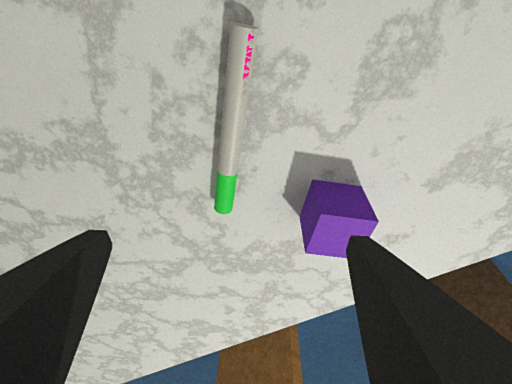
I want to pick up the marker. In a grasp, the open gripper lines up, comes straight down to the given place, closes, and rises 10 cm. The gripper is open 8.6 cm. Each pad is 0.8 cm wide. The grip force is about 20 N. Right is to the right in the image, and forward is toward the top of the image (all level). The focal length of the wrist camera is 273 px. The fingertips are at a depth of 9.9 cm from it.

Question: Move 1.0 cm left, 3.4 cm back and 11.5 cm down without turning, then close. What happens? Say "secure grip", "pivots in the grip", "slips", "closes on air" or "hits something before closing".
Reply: secure grip

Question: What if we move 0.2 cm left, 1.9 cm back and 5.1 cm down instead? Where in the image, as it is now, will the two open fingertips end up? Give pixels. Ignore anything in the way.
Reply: [158, 191] and [313, 195]

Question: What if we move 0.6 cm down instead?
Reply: [117, 225] and [344, 230]
